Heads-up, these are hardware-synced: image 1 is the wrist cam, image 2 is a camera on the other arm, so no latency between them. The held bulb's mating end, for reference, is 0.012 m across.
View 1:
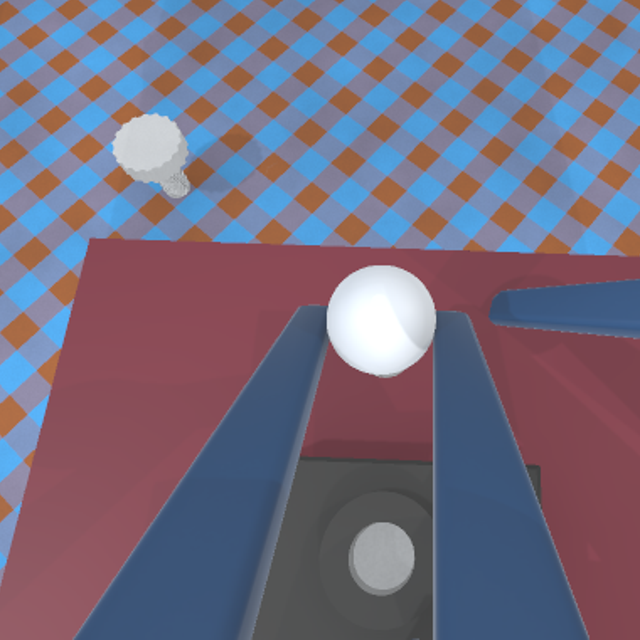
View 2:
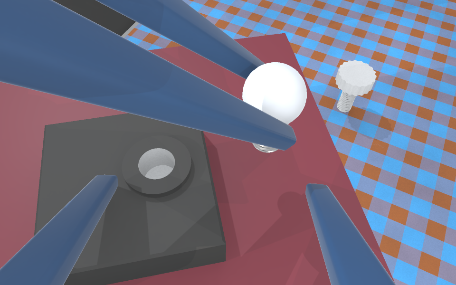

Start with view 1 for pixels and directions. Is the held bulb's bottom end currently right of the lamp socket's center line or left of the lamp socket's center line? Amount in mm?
right, 0.2 mm
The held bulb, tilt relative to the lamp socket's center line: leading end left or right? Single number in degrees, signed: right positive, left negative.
0
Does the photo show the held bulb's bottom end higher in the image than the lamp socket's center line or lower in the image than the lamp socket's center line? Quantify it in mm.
higher, 41.3 mm
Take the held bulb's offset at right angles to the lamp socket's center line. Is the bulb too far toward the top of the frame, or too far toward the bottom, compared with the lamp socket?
Too far toward the top
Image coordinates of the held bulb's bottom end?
[385, 352]
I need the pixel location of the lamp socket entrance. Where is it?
[381, 558]
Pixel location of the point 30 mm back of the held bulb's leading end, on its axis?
[380, 311]
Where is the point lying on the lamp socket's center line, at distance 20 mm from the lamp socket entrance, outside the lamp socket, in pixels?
[377, 563]
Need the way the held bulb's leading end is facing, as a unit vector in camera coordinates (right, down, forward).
[0.00, 0.40, 0.92]
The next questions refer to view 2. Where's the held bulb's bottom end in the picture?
[266, 140]
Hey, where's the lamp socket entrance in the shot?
[156, 163]
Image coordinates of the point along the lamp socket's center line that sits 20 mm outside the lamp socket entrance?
[147, 129]
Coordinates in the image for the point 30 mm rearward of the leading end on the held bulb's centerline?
[276, 83]
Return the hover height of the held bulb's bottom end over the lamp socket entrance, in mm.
1.6 mm
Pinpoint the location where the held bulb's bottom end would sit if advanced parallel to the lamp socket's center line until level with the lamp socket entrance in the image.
[266, 142]
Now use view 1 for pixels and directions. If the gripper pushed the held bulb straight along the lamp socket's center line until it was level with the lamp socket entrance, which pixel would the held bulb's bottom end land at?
[386, 353]
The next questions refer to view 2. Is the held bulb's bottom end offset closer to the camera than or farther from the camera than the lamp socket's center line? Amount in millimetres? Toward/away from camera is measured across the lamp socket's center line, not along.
farther, 6.9 mm
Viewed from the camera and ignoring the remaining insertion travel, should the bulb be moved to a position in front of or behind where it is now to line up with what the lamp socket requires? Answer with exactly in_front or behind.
in_front
